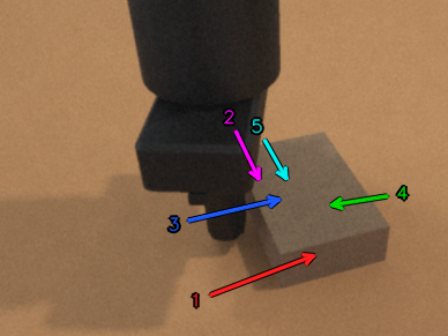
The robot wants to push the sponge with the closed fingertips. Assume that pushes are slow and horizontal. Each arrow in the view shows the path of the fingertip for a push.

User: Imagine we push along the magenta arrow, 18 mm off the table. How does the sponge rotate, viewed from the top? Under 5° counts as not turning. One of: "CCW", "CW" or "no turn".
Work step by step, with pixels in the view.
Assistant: The push goes from (236, 131) to (258, 178).
In the view, it goes mostly down.
The center of mass is at (305, 202). Projected to the push's height, it's at (305, 195).
The push's line passes left of the center of mass.
Pushing down, left of the center of mass, turns it counterclockwise.
Answer: CCW
